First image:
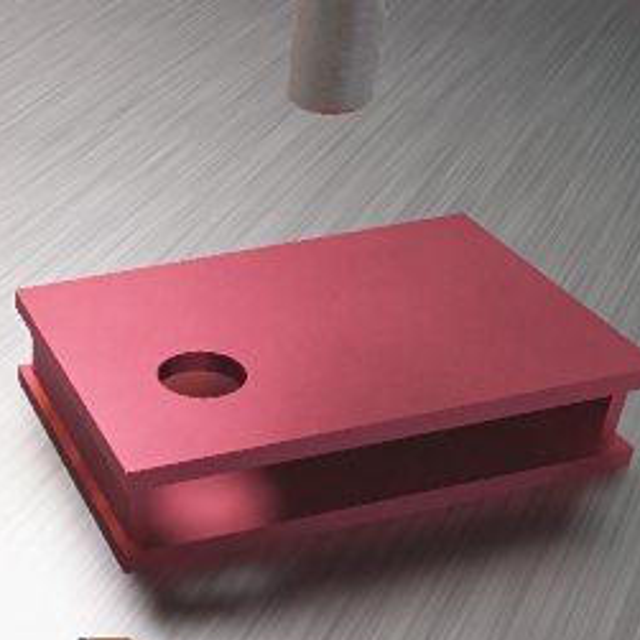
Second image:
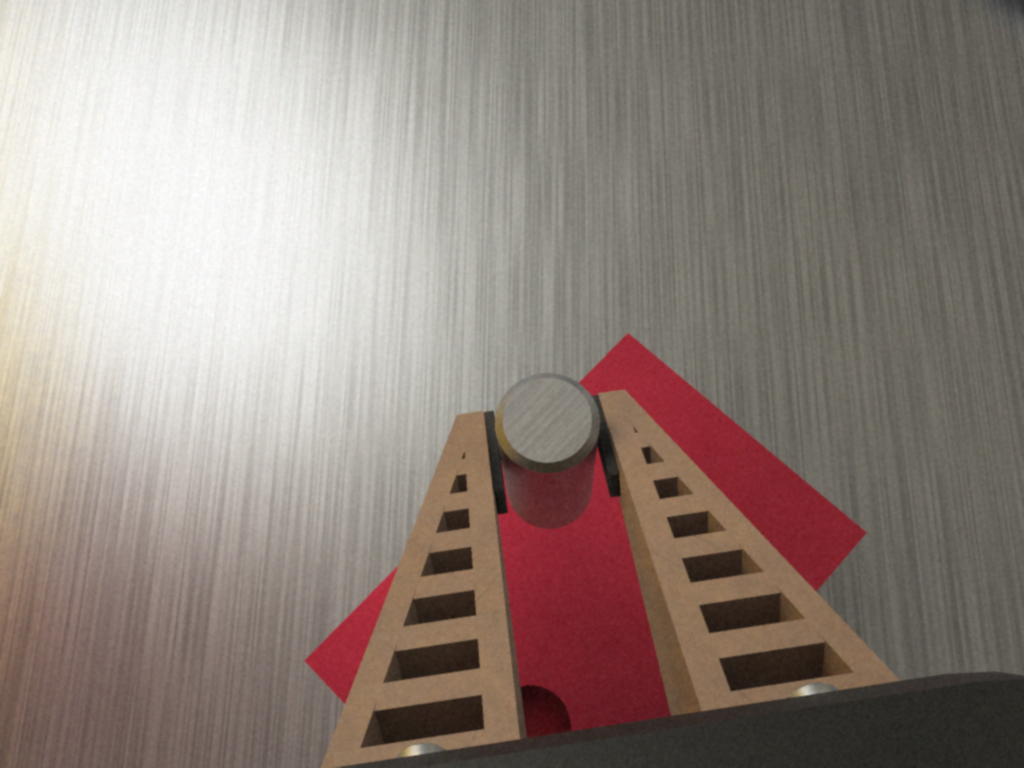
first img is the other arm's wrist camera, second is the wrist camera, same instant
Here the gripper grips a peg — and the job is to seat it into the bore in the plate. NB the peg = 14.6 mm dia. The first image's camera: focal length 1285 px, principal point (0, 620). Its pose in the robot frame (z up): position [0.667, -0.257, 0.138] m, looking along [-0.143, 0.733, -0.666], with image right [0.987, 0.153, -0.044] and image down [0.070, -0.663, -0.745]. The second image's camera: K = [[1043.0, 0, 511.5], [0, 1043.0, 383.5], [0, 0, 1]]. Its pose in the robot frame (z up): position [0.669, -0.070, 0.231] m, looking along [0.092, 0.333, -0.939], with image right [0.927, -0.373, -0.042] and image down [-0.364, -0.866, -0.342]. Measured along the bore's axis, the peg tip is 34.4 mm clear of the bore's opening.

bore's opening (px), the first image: (201, 374)
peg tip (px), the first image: (328, 101)
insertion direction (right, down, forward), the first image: [0.04, 0.75, 0.67]
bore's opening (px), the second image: (530, 727)
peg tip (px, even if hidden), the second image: (549, 488)
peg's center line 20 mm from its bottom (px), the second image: (548, 456)
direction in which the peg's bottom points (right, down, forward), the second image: [0.04, 0.34, 0.94]
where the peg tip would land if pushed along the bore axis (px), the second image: (550, 530)
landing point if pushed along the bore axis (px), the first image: (305, 285)
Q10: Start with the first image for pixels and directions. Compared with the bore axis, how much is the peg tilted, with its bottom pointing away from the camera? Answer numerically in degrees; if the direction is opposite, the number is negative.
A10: 0
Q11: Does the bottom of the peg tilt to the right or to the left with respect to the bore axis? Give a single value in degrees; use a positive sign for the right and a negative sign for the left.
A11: 0
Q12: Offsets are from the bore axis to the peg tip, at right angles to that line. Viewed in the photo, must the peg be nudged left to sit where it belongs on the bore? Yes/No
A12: Yes
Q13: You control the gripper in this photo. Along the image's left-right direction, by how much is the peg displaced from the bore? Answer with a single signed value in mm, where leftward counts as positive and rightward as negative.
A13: -16.8 mm
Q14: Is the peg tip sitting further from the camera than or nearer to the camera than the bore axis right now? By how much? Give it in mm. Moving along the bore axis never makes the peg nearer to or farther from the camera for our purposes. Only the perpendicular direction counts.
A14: 34.4 mm further
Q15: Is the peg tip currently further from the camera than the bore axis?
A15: yes
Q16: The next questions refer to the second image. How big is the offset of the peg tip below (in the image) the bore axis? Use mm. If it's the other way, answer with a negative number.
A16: -38.0
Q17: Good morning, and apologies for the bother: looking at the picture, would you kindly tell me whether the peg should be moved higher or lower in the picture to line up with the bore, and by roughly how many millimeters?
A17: Lower, by 38.0 mm
